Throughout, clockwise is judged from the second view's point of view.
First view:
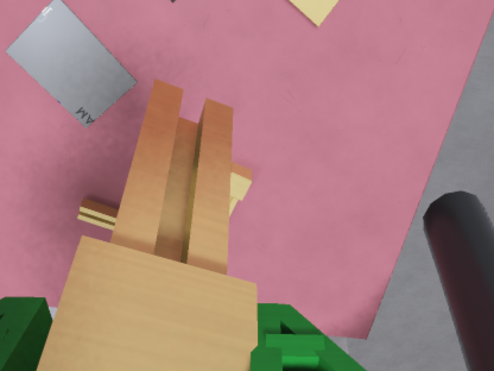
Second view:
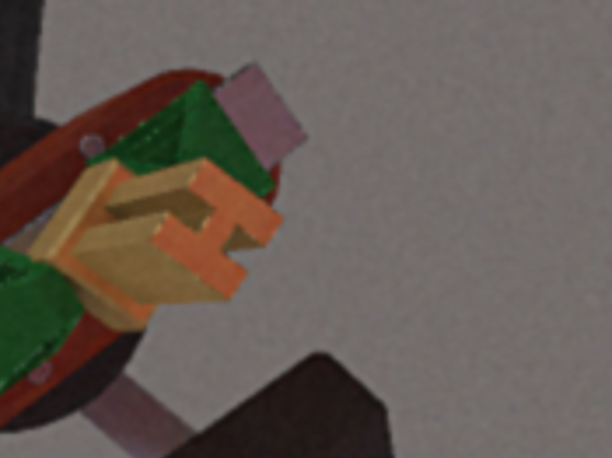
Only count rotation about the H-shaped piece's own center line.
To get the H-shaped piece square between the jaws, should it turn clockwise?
Yes
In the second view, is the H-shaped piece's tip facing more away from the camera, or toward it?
Toward
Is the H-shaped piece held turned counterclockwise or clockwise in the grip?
Counterclockwise
